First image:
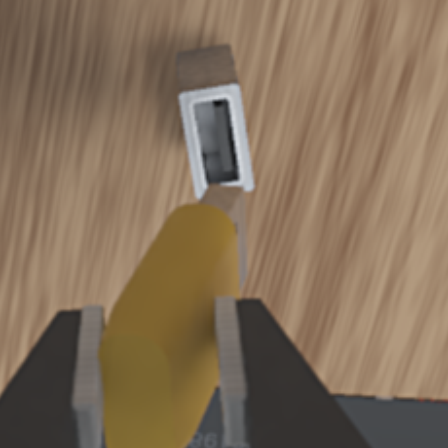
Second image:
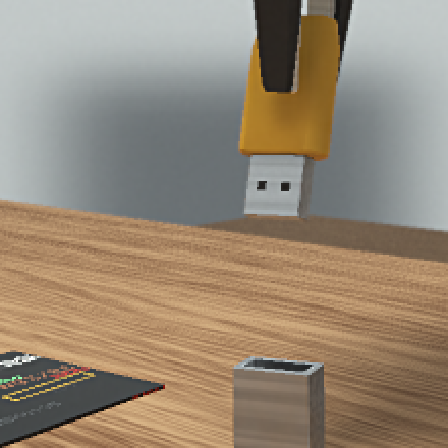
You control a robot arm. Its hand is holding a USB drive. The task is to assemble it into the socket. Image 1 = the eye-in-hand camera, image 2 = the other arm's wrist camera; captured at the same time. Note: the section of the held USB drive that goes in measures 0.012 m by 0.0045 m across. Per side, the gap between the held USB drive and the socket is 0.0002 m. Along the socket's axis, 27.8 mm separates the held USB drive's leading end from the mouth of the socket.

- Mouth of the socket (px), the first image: (217, 142)
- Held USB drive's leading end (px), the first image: (228, 229)
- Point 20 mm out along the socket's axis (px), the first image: (225, 202)
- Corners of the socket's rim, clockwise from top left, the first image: (192, 103), (228, 96), (241, 181), (206, 186)
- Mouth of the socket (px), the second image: (278, 365)
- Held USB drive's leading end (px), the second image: (275, 218)
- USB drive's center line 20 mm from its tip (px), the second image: (287, 115)
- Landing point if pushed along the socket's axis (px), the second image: (277, 365)
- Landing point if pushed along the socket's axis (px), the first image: (216, 143)
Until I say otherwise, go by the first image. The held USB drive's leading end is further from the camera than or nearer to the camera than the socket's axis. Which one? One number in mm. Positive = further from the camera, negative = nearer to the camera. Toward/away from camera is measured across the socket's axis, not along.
0
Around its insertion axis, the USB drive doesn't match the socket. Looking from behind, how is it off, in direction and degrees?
Clockwise by 6°
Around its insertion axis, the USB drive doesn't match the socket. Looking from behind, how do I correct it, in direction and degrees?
Counter-clockwise by 6°
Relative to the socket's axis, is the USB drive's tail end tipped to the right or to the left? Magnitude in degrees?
Left, 17°
